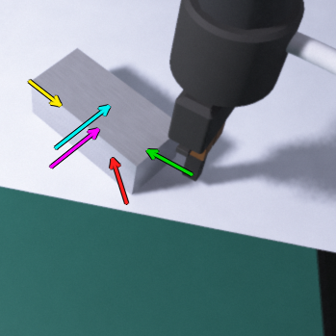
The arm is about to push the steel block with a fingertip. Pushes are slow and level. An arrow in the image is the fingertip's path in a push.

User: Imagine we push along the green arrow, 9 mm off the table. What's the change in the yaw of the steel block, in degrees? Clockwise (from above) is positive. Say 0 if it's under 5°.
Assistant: 0

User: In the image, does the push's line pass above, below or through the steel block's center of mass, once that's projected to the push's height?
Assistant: Through it

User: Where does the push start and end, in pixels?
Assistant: From (191, 174) to (148, 151)
